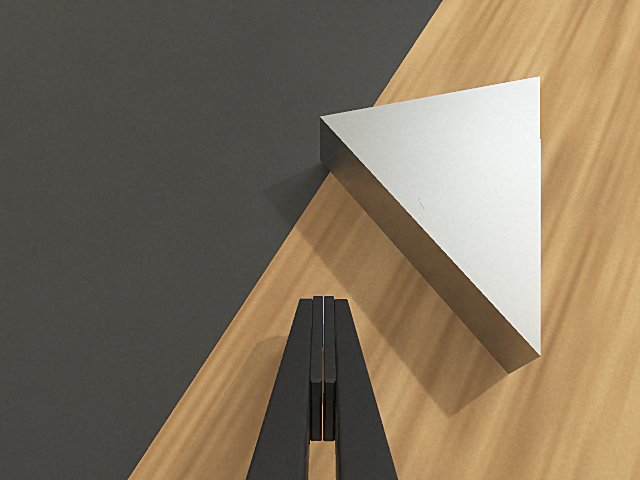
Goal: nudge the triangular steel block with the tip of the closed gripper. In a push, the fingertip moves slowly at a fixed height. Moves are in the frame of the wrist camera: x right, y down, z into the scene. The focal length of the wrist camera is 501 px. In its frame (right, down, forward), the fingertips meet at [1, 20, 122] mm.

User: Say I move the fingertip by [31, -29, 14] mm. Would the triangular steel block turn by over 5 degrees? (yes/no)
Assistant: no

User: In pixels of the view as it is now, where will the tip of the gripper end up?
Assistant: [436, 206]

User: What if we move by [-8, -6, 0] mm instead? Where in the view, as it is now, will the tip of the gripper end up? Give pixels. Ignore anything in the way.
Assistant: [289, 299]
